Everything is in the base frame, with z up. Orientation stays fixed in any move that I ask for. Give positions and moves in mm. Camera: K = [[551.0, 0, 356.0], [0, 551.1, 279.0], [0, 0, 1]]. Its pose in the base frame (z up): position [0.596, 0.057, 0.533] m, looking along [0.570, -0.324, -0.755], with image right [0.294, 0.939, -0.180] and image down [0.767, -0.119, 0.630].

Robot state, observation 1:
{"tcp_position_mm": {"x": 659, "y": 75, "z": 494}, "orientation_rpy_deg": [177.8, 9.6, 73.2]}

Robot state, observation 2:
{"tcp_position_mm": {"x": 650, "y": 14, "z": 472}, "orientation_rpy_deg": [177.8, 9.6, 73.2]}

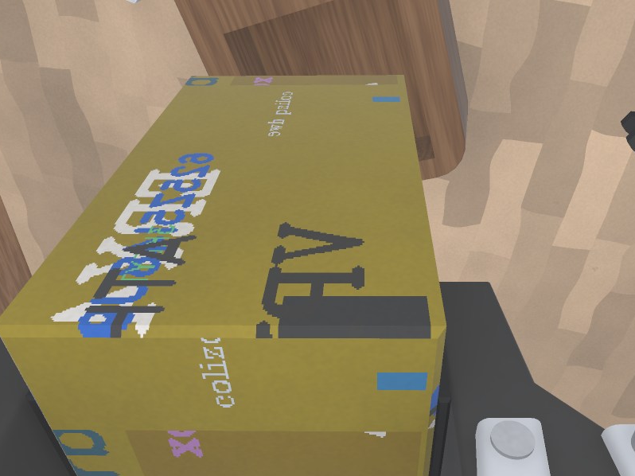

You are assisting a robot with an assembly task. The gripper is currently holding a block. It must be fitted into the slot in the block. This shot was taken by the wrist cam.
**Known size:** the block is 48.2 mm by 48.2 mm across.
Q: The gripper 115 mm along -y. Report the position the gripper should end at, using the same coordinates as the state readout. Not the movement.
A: {"x": 650, "y": -101, "z": 472}
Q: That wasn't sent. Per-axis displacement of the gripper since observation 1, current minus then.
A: {"x": -9, "y": -61, "z": -22}
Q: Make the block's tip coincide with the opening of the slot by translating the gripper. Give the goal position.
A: {"x": 645, "y": 15, "z": 437}
